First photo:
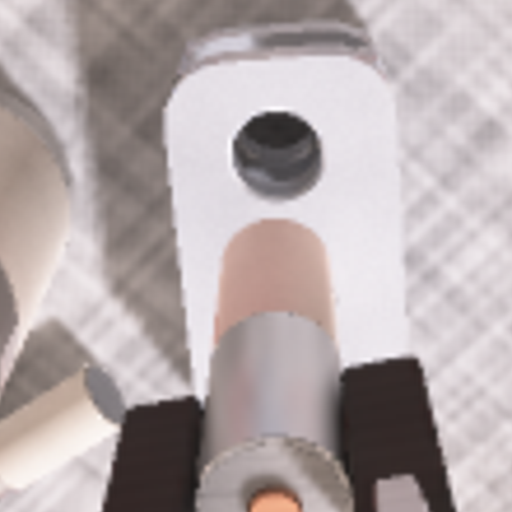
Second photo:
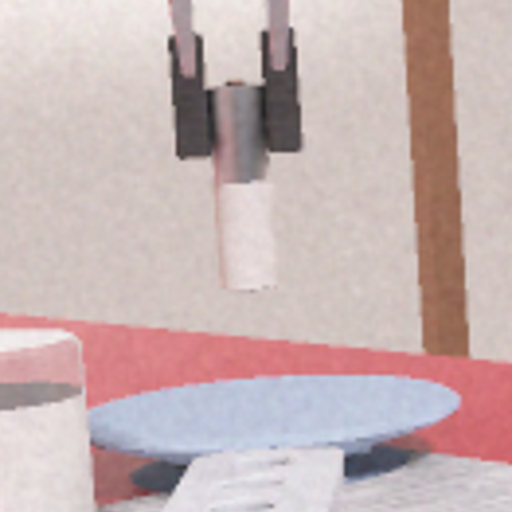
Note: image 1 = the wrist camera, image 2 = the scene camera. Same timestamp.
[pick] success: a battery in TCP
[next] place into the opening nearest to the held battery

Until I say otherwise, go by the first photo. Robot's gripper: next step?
It's lined up and straight, so slide it straight in.
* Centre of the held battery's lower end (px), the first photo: (275, 267)
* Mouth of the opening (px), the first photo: (276, 155)
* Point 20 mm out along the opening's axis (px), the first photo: (276, 199)
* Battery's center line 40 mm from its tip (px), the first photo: (275, 443)
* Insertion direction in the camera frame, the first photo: [0.00, -0.32, 0.95]
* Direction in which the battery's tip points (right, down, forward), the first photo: [0.00, -0.32, 0.95]
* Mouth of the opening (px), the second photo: (261, 461)
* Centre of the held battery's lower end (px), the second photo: (249, 288)
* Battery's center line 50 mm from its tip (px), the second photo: (234, 85)
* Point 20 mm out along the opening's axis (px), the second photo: (256, 382)
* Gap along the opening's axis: 43.9 mm
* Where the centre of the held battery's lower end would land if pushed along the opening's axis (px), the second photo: (261, 461)
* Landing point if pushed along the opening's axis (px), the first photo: (276, 155)
